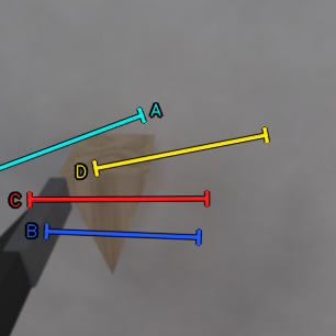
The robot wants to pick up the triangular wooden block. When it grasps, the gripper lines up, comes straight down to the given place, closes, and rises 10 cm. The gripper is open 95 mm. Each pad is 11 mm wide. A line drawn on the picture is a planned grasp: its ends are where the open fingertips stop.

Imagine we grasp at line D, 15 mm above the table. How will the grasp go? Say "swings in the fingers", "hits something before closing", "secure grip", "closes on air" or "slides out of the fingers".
hits something before closing
